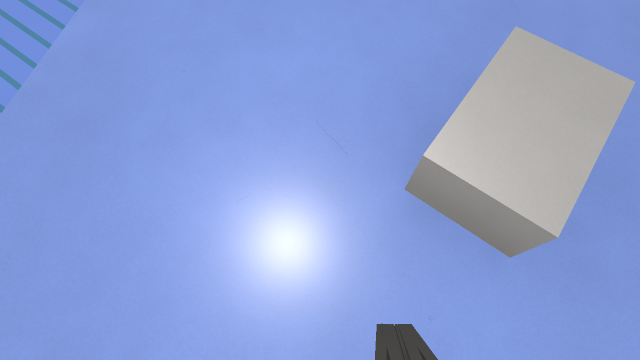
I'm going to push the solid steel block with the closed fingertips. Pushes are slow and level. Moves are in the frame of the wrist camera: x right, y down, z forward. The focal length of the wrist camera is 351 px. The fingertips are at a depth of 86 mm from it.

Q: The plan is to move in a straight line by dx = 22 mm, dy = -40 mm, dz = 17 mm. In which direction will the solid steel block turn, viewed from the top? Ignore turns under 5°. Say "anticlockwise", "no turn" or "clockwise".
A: clockwise

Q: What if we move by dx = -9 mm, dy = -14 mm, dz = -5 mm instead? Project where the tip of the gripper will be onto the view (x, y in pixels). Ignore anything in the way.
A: [359, 277]
